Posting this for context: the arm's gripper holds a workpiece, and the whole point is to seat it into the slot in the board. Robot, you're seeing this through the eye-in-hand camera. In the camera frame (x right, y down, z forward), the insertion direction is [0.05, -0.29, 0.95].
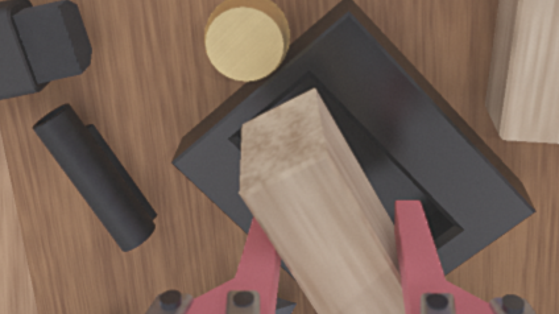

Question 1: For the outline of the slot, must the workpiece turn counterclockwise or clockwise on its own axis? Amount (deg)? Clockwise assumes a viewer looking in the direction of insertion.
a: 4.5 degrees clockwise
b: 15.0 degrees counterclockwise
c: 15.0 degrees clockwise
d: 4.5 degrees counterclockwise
b
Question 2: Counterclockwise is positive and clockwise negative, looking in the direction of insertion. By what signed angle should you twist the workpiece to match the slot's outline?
+15.0°
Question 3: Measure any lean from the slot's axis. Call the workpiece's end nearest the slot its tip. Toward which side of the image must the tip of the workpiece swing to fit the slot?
Right
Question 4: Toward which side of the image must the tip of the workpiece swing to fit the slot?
Right
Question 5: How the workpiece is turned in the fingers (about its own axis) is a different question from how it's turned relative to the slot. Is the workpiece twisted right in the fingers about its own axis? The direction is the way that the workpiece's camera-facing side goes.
No
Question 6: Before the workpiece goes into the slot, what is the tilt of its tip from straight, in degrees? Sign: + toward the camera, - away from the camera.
+1.6°
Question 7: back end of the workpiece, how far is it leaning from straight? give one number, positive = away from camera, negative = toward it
+1.6°
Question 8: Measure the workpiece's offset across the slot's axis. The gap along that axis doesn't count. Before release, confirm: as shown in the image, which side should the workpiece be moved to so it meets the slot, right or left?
Right
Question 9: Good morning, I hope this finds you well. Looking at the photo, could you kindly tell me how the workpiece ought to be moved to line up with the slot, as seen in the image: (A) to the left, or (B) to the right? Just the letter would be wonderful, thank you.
B
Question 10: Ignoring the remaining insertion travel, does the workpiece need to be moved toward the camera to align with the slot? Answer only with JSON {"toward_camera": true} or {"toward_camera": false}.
{"toward_camera": false}
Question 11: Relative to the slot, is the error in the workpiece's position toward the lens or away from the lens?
Toward the lens
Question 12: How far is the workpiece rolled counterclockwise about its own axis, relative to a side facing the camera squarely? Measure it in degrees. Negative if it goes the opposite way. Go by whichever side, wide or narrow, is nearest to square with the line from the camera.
18.5
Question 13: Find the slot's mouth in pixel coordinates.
[347, 185]
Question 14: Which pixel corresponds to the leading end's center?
[328, 187]
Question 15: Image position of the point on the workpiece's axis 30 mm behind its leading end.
[340, 257]
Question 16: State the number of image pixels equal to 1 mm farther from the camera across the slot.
3.0
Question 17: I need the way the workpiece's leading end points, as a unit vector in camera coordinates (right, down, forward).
[-0.06, -0.32, 0.95]
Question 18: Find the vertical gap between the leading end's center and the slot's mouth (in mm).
12.0 mm
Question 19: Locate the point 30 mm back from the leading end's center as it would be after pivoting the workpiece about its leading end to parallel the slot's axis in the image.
[326, 255]
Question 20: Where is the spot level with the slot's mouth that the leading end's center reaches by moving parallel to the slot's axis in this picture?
[328, 165]
